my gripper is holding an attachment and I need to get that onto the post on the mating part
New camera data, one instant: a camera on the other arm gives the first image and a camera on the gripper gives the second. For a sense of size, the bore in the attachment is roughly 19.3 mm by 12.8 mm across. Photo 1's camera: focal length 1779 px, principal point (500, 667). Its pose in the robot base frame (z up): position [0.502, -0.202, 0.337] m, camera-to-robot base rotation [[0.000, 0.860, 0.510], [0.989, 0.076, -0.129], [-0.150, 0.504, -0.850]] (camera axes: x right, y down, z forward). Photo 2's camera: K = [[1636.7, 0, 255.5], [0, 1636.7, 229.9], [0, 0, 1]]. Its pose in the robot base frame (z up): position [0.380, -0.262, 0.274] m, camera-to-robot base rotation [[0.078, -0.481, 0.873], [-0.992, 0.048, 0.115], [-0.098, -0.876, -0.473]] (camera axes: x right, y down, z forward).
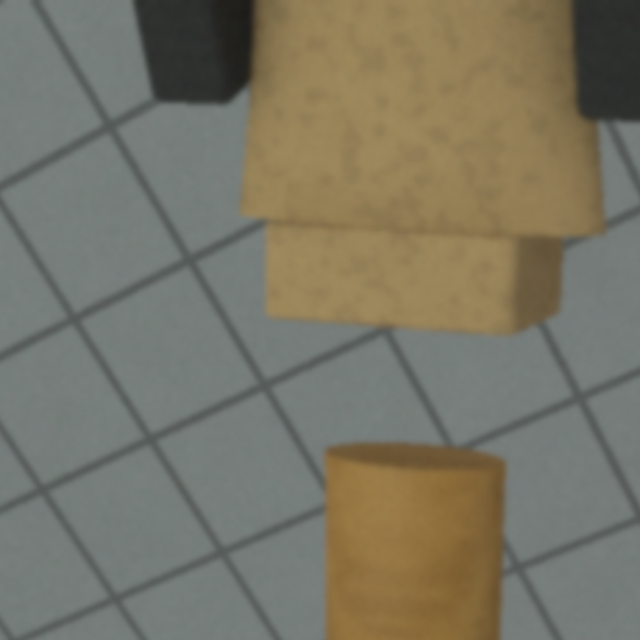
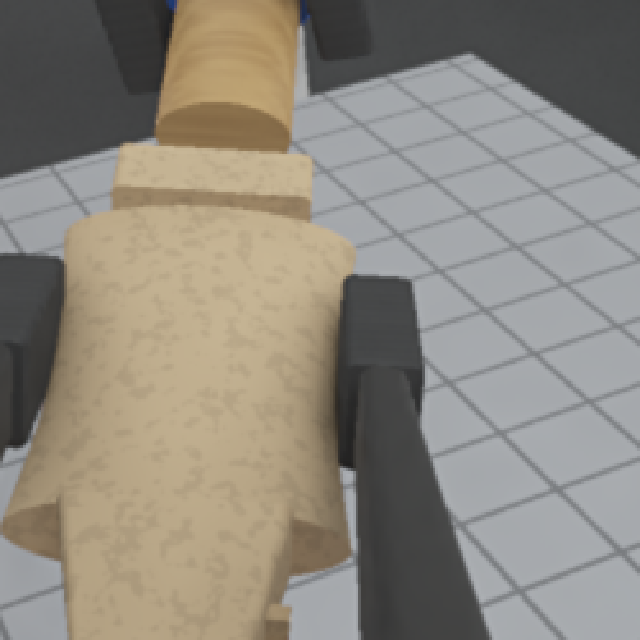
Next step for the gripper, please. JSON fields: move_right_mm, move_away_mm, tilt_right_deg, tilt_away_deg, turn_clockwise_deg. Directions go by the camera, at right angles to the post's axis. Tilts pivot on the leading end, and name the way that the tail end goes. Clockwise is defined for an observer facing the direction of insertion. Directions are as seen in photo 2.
{"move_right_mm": 0.0, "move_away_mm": 0.0, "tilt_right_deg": 0, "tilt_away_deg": 0, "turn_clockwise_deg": 0}
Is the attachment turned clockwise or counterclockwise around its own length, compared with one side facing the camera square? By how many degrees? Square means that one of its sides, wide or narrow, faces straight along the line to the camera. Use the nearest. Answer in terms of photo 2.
Counterclockwise, 4 degrees
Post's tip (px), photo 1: (414, 456)
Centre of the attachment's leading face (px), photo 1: (416, 315)
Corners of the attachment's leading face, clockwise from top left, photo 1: (261, 318), (332, 296), (563, 313), (513, 337)
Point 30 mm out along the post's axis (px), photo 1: (419, 127)
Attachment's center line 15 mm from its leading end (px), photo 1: (419, 147)
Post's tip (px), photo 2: (222, 137)
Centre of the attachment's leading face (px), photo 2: (215, 202)
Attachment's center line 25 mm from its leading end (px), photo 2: (198, 343)
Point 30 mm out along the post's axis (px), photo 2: (204, 293)
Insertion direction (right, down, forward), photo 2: [0.06, -0.65, 0.76]
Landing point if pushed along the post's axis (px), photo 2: (222, 137)
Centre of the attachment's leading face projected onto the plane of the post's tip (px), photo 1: (414, 456)
